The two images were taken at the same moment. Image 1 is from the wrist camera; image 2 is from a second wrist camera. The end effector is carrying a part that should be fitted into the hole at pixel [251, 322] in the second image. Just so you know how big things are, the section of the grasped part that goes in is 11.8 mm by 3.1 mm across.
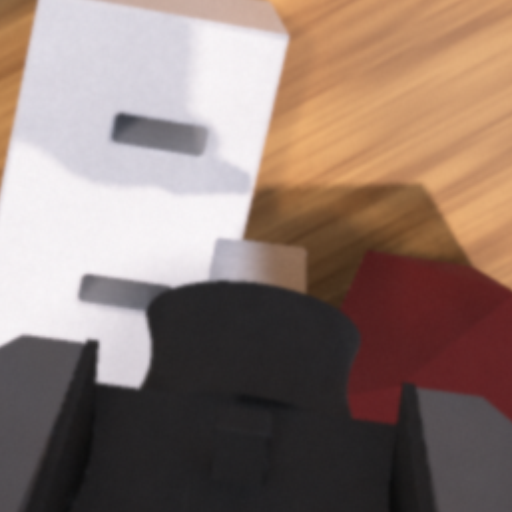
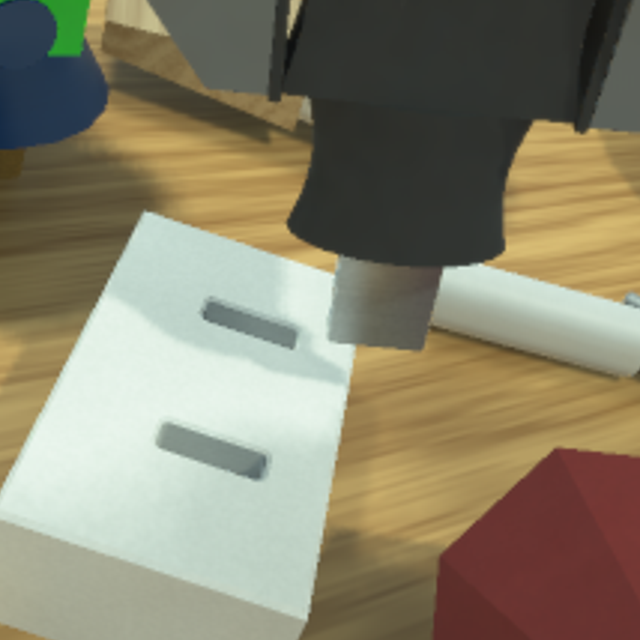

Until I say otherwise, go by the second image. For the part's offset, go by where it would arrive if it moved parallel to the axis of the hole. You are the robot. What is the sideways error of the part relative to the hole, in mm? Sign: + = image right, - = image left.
+15.2 mm

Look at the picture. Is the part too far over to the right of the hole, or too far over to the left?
right

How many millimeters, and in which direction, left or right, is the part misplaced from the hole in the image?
15.2 mm, right

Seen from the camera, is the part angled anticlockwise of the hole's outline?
Yes

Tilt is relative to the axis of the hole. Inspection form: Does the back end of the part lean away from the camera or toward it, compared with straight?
The back end leans 4° toward the camera.

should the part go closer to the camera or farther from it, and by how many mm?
farther from the camera, 7.4 mm

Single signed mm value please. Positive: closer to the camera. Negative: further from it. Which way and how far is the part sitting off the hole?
7.4

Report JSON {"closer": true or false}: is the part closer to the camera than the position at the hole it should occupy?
{"closer": true}

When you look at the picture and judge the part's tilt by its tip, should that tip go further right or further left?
The tip should go further left.

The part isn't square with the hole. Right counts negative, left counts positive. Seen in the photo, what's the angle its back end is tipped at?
10°

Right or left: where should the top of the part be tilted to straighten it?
right
